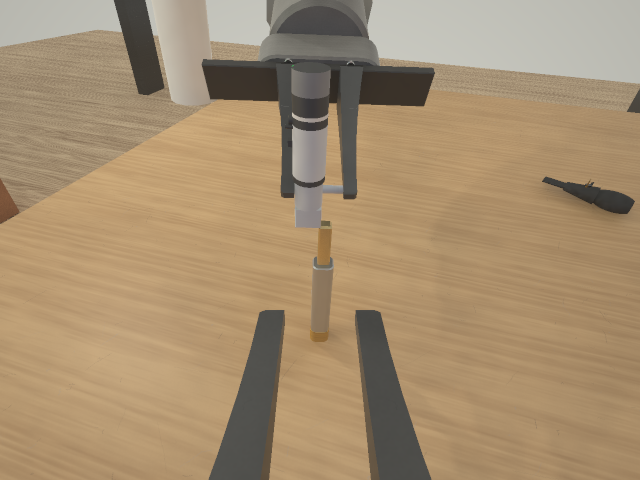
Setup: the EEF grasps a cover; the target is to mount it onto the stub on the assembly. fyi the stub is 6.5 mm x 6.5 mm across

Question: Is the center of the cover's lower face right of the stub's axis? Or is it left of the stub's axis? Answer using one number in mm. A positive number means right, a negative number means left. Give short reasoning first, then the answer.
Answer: Leading end at (308, 220), stub at (325, 223)
Gap along the axis ≈ 1.6 mm
Pushed straight on, it lands at (307, 223)
Its miss has a component of 17.5 px left
Scale that way ≈ 2.07 px/mm
Offset = 17.5 / 2.07 = 8.5 mm
Answer: -8.5
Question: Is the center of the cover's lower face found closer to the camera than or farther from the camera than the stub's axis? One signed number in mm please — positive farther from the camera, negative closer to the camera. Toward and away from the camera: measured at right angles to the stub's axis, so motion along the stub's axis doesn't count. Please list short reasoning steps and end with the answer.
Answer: Leading end at (308, 220), stub at (325, 223)
Gap along the axis ≈ 1.6 mm
Pushed straight on, it lands at (307, 223)
Its miss has a component of 0.7 px closer to the camera
Scale that way ≈ 1.2 px/mm
Offset = 0.7 / 1.2 = 0.6 mm
Answer: -0.6
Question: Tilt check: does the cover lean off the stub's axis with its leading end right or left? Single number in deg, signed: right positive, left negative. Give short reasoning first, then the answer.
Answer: Leading end at (308, 220)
50 mm back along its center line: (310, 116)
If it were straight, that would be at (310, 116)
The difference has a component of 0.0 px right
At about 2.55 px/mm, that's 0.0 / 2.55 = 0.0 mm
Its top leans asin(0.0 / 50) = 0° that way
Answer: 0
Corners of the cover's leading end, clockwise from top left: (295, 213), (320, 213), (320, 228), (294, 227)
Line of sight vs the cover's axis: 55°
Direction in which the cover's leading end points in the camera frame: [-0.04, 0.79, 0.62]
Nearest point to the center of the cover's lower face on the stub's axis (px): (325, 220)
